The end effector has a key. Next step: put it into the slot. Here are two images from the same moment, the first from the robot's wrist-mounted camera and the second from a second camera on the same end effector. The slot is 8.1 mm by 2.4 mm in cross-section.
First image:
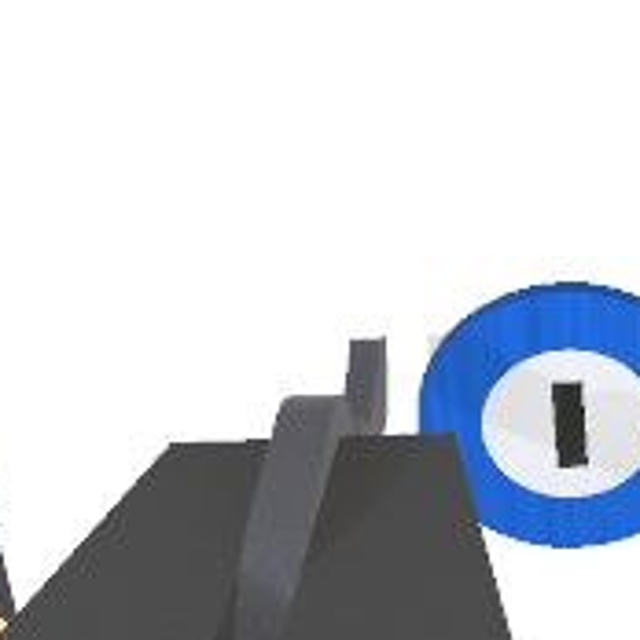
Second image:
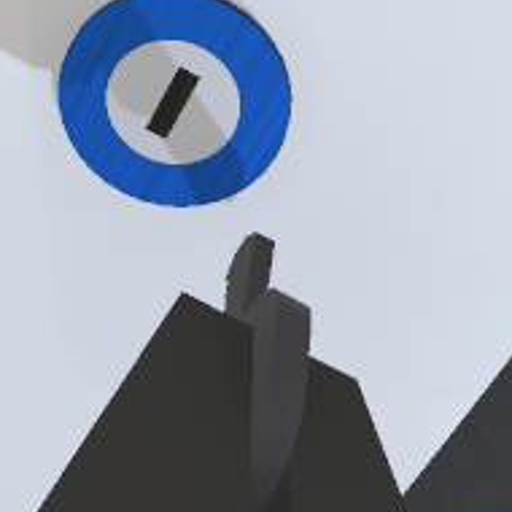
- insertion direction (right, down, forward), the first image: [-0.02, -0.44, 0.90]

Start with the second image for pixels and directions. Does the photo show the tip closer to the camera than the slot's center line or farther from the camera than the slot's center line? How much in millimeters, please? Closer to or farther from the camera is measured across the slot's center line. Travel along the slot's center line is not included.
farther, 12.7 mm

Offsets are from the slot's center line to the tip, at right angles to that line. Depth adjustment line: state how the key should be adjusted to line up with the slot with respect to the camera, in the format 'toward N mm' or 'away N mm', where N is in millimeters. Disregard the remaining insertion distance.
toward 12.7 mm
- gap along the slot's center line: 3.0 mm
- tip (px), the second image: (249, 249)
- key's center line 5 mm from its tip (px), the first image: (365, 386)
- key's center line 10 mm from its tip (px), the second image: (240, 301)

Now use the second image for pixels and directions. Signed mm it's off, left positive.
-11.5 mm

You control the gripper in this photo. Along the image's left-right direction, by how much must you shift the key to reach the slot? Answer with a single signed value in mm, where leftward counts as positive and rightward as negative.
+11.5 mm
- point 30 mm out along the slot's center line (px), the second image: (119, 255)
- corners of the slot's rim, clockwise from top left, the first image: (550, 382), (582, 380), (588, 466), (557, 468)
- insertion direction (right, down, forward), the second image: [-0.02, -0.44, 0.90]
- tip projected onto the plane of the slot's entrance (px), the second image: (252, 235)
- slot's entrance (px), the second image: (172, 103)
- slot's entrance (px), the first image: (569, 424)
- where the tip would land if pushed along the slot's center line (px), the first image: (375, 331)
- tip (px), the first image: (371, 351)

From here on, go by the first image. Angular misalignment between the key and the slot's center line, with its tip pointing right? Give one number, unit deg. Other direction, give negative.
0
